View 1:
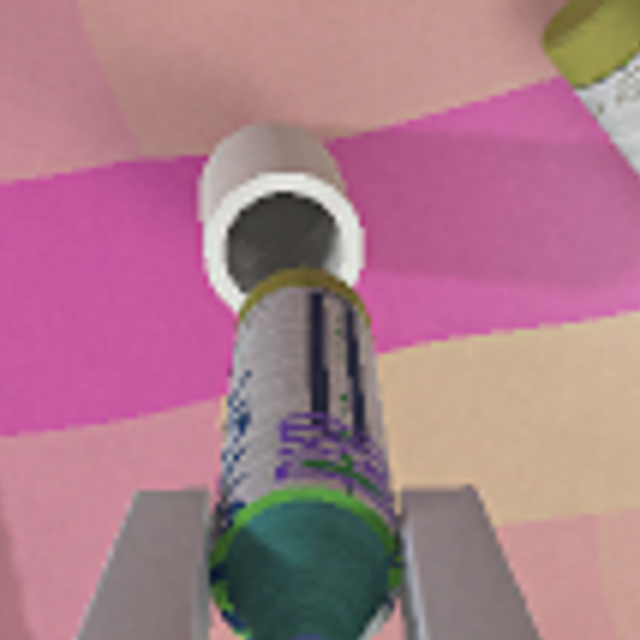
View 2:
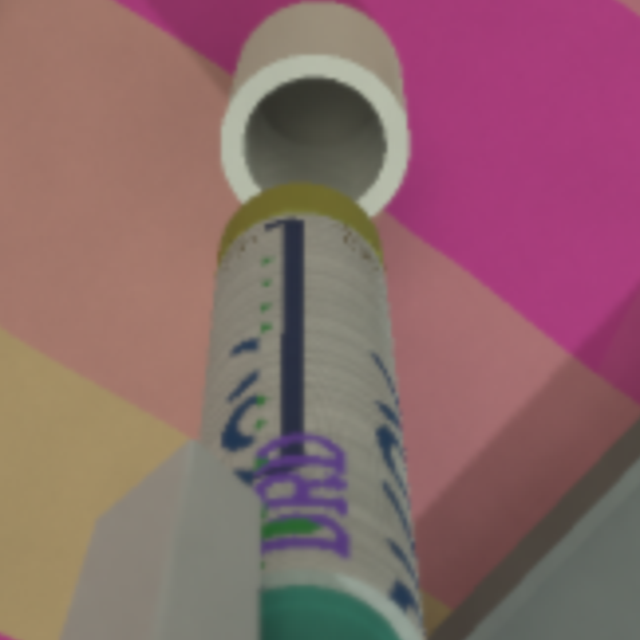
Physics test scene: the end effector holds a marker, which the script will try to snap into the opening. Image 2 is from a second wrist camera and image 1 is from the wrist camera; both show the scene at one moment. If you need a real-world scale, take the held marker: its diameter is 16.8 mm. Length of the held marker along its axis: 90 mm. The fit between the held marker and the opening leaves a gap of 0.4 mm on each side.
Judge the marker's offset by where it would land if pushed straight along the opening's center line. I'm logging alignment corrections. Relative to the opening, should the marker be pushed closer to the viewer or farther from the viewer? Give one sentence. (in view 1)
It should be pushed farther from the viewer.
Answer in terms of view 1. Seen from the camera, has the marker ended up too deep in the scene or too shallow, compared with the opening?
Too shallow
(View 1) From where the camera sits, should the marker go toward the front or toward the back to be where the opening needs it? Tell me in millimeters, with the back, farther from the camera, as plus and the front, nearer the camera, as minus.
+1.1 mm
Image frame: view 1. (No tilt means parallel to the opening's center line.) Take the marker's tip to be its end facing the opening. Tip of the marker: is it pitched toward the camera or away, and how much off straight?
Away, 3°
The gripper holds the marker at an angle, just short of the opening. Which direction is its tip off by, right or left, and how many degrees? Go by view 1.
Right, 4 degrees
